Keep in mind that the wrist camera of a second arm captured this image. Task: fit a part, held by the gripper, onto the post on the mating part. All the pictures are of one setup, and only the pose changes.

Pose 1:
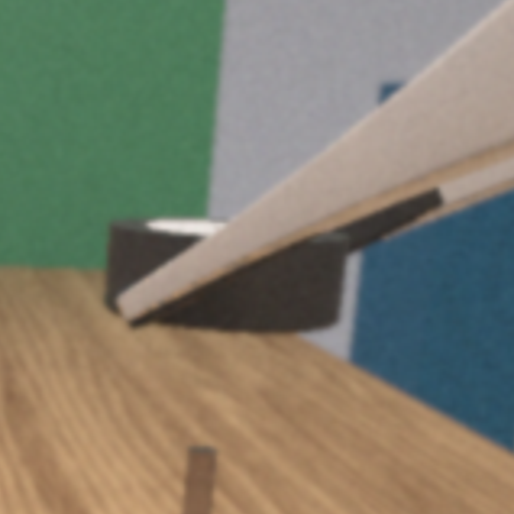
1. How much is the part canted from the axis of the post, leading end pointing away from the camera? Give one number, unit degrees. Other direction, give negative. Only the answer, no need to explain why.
0
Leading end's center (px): (220, 315)
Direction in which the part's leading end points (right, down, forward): [-0.05, 0.96, 0.28]

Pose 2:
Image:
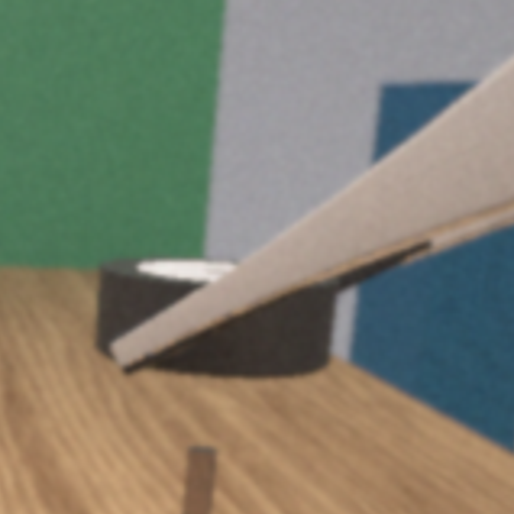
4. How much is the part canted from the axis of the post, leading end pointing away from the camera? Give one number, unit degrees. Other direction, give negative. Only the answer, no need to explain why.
0
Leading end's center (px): (210, 356)
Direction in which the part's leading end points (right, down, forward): [-0.05, 0.96, 0.28]

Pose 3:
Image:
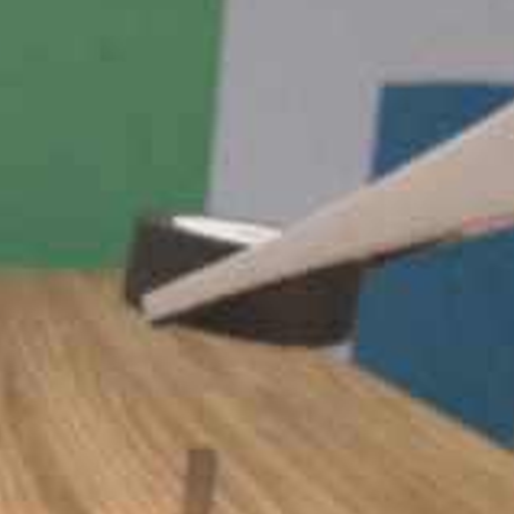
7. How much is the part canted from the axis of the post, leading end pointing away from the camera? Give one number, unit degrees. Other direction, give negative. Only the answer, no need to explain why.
2
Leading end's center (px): (234, 318)
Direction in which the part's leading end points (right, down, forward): [-0.16, 0.93, 0.33]

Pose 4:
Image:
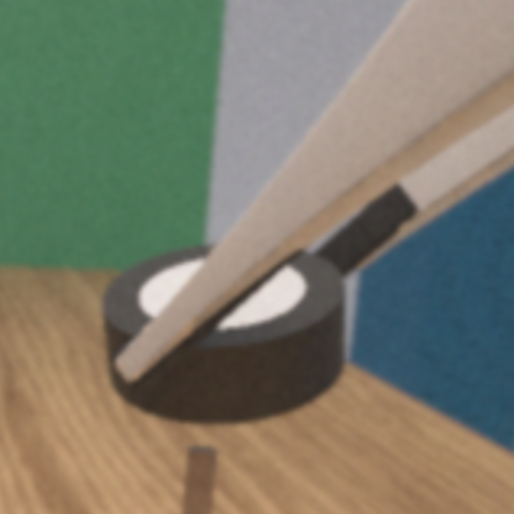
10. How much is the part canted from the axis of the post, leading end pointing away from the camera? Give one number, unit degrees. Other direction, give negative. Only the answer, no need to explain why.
18
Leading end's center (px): (225, 368)
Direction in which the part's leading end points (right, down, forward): [0.13, 0.83, 0.54]

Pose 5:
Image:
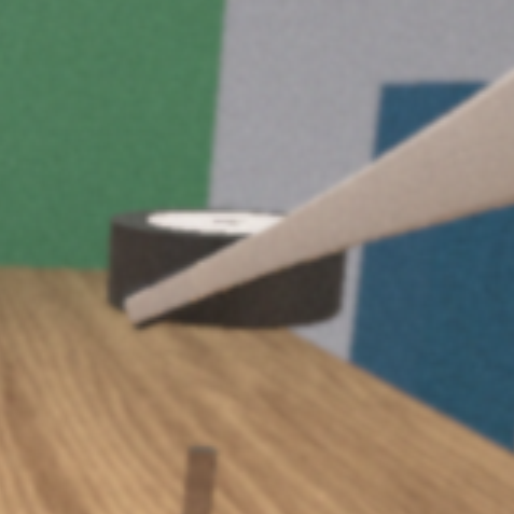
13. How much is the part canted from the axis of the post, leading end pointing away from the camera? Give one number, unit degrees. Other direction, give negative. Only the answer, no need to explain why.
3
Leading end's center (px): (222, 307)
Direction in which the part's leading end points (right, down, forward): [-0.02, 0.95, 0.32]

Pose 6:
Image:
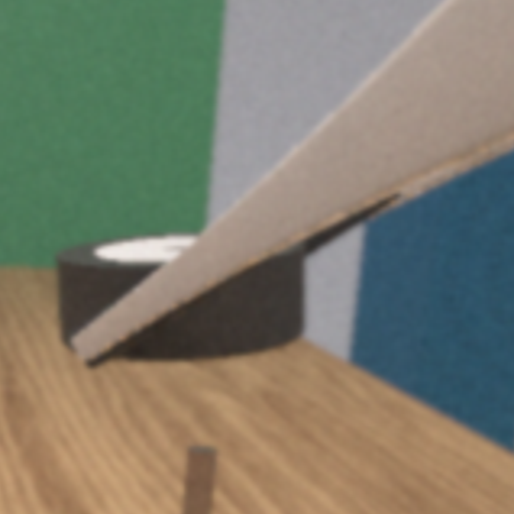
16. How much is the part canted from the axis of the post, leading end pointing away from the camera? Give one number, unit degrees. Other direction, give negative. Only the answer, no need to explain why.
2
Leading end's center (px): (181, 336)
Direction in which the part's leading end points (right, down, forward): [0.06, 0.95, 0.31]
